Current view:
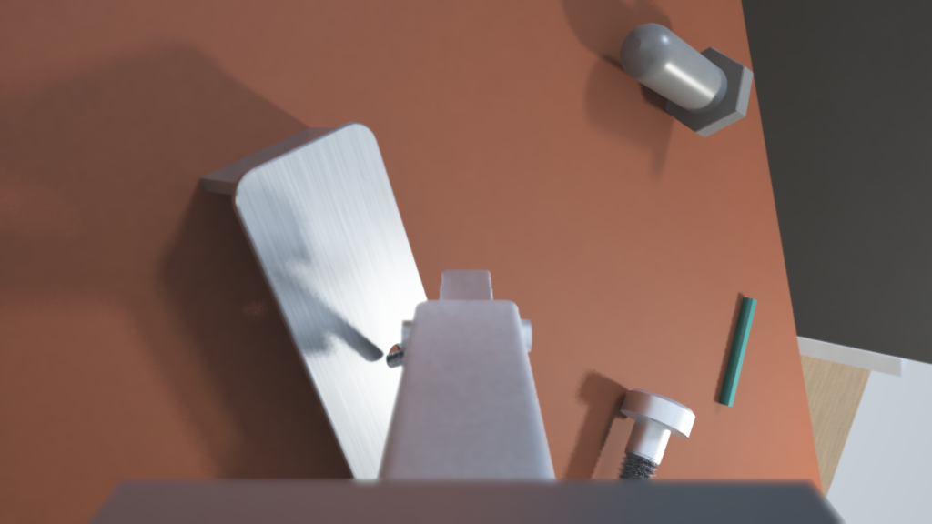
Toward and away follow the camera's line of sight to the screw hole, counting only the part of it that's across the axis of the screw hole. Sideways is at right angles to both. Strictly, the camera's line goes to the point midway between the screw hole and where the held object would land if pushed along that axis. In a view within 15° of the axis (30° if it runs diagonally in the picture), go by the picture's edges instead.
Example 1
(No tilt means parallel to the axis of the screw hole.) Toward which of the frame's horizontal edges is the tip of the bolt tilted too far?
Toward the bottom edge

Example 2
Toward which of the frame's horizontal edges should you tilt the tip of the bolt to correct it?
Toward the top edge

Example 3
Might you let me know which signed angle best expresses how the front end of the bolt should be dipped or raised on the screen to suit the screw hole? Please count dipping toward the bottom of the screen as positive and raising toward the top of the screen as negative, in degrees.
-28°

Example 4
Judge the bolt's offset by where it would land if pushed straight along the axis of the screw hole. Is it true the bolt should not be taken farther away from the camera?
No

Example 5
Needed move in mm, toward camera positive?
-3.1 mm

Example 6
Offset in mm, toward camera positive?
3.1 mm

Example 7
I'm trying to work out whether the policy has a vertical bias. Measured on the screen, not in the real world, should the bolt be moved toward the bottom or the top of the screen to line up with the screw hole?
Top
